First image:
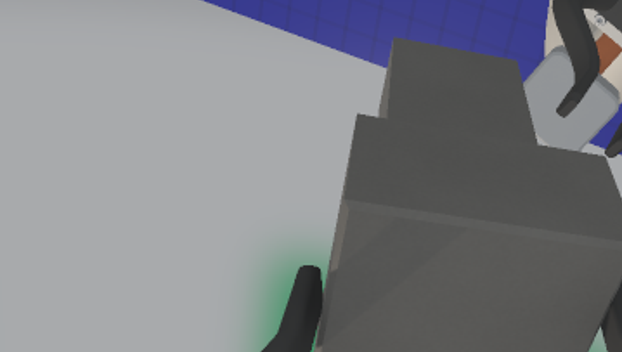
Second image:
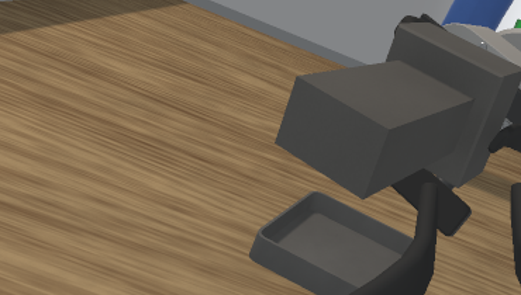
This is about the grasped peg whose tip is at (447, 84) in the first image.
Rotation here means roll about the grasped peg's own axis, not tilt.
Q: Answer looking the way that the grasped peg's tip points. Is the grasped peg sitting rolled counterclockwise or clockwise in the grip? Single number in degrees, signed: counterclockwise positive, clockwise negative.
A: -13.1
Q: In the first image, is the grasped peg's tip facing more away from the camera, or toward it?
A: away
